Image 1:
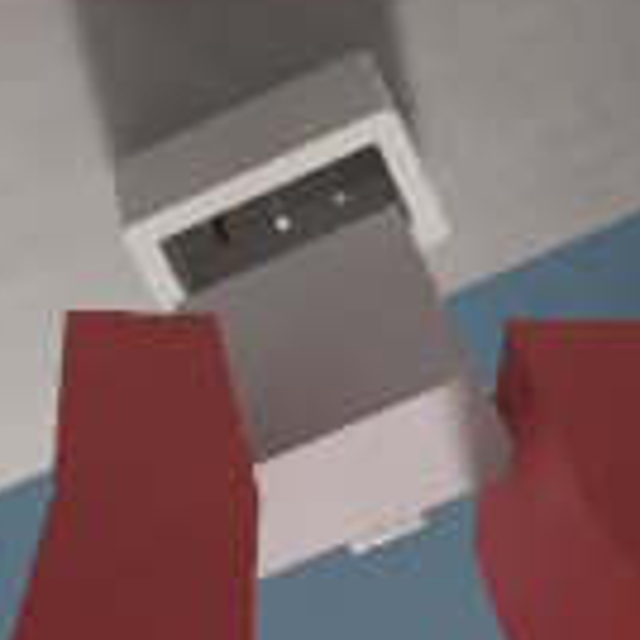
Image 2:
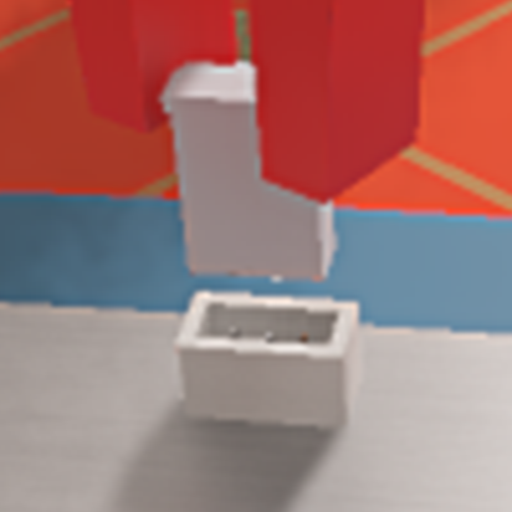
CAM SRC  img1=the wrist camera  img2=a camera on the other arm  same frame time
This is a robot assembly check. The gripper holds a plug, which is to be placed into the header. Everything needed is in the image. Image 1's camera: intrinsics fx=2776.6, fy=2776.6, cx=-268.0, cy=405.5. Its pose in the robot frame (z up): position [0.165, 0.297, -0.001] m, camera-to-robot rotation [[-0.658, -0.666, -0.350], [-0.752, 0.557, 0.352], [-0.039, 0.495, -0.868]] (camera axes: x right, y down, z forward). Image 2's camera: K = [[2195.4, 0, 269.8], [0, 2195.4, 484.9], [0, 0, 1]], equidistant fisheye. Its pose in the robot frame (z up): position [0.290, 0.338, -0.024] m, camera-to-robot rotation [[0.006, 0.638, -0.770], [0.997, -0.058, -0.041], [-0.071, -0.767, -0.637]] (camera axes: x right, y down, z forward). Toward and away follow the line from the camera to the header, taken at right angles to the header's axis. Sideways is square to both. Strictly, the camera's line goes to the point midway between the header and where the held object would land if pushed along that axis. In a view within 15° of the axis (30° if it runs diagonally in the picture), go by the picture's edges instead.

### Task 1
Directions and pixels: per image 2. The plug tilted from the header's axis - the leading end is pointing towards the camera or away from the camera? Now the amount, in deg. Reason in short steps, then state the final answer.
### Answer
Leading end at [262, 261]
20 mm back along its center line: [248, 109]
If it were straight, that would be at [248, 109]
The difference has a component of 0.0 px away from the camera
At about 4.55 px/mm, that's 0.0 / 4.55 = 0.0 mm
Its rear end leans asin(0.0 / 20) = 0° that way
So: 0°
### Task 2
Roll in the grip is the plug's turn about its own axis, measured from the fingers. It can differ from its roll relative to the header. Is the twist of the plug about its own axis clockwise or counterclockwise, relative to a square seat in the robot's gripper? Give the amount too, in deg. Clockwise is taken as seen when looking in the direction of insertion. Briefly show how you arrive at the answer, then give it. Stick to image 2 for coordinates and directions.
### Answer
Across its leading end, its midline runs from [195, 258] to [329, 265]
Square in the fingers, that would run from [211, 240] to [314, 284]
So it's rolled about 29° counterclockwise
So: 29° counterclockwise
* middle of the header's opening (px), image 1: [285, 233]
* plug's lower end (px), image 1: [304, 292]
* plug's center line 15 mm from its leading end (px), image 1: [338, 407]
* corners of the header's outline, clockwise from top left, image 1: [156, 241], [376, 141], [416, 225], [199, 322]
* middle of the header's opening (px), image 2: [267, 323]
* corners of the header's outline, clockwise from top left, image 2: [208, 302], [340, 310], [329, 346], [194, 337]
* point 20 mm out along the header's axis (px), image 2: [254, 177]
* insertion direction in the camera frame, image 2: [0.07, 0.77, 0.64]
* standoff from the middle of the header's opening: 8.6 mm
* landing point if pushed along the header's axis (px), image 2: [267, 323]
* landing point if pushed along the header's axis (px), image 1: [286, 234]
